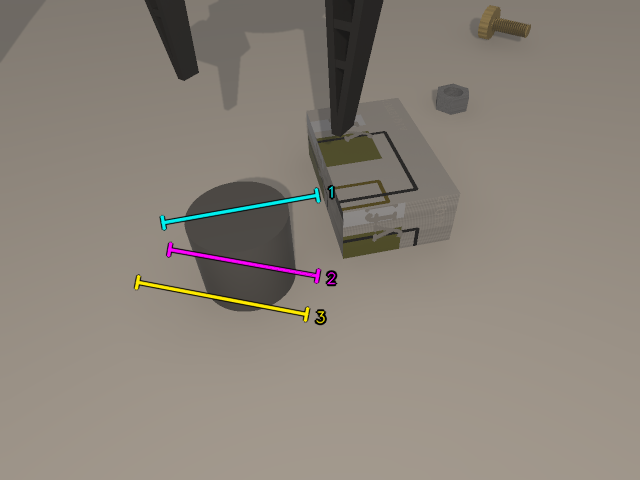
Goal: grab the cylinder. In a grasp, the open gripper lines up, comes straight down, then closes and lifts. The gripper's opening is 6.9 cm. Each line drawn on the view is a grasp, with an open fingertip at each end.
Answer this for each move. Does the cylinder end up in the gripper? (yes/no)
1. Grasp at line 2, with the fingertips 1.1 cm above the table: yes
